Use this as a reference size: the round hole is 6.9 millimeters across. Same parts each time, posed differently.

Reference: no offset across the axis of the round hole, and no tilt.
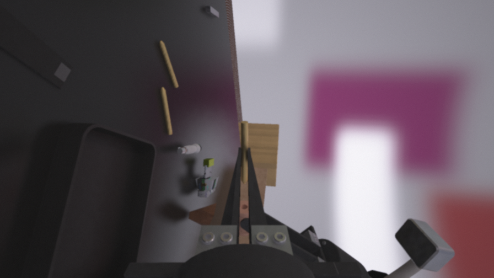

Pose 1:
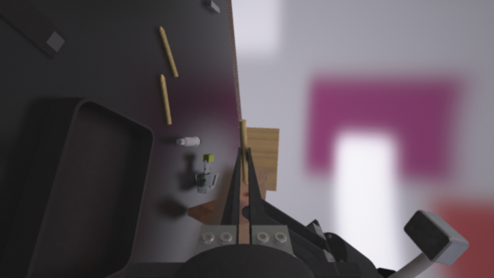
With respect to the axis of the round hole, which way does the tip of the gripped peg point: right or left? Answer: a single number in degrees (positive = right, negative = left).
3
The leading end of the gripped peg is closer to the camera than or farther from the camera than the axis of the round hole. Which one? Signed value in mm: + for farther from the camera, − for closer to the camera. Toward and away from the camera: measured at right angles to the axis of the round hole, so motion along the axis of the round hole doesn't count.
0.4
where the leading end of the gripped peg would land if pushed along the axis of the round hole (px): (246, 194)
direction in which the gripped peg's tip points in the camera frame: [0.05, 0.94, 0.33]
